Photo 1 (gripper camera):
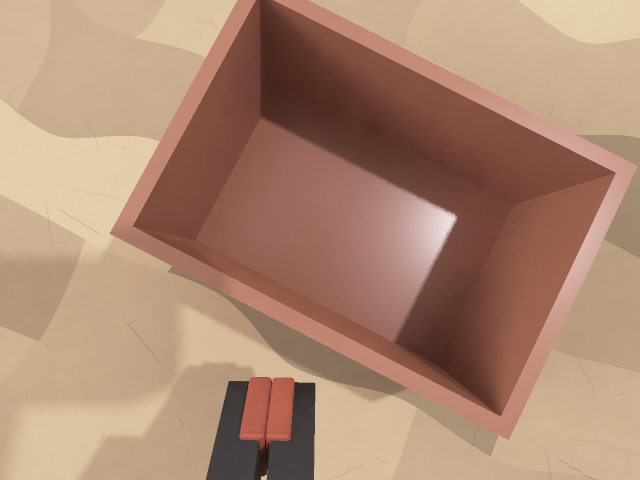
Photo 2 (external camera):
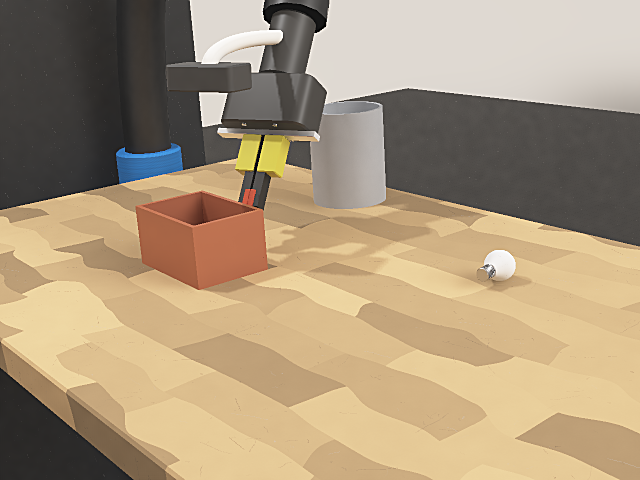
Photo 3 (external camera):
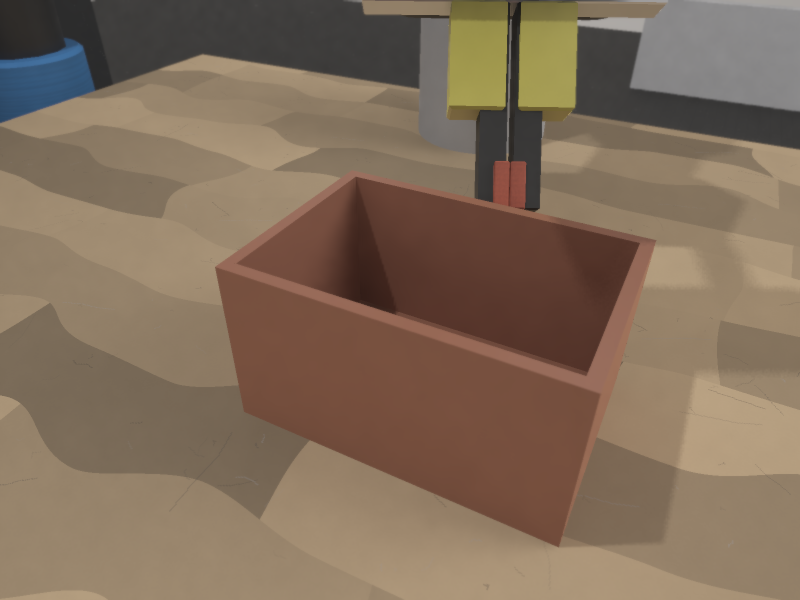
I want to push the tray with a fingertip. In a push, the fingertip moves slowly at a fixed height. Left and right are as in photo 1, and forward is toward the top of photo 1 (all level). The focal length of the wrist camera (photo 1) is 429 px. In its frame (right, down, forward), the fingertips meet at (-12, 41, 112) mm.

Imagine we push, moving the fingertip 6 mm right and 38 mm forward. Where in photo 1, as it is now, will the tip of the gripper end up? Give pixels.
(298, 250)

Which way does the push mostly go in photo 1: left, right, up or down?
up

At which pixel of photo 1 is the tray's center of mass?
(361, 215)

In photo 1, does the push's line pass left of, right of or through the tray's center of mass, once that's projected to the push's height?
Left of it

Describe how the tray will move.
It slides, and turns clockwise by about 10° (seen from above).
